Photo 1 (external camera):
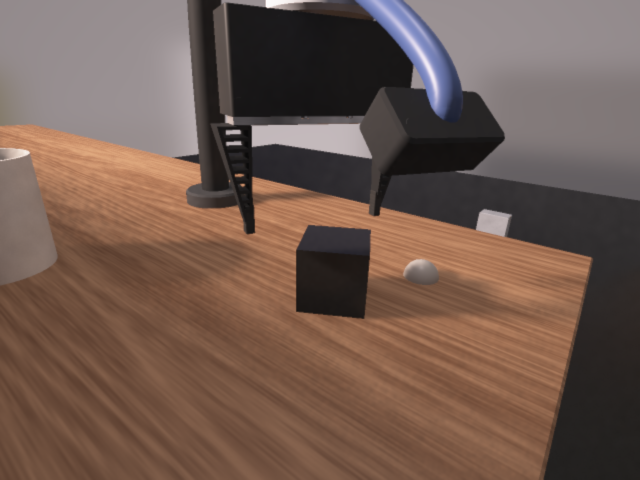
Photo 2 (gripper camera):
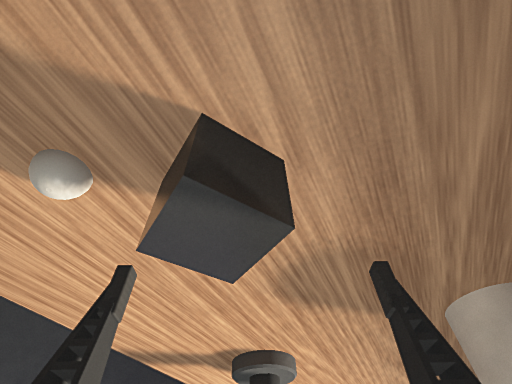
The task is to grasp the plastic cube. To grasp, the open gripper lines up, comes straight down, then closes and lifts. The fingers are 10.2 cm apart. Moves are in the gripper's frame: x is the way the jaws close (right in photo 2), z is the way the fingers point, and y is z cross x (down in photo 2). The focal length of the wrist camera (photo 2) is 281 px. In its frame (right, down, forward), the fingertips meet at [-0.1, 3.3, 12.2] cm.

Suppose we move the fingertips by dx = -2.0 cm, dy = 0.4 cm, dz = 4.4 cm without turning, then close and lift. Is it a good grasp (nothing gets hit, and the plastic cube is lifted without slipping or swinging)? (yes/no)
yes

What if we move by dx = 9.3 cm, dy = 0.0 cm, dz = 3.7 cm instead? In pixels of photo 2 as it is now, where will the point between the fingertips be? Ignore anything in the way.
[424, 206]

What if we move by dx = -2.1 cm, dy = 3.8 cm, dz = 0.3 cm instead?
[215, 305]

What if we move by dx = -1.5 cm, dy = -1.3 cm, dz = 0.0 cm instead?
[216, 249]

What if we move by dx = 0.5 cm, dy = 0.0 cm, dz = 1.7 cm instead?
[263, 237]
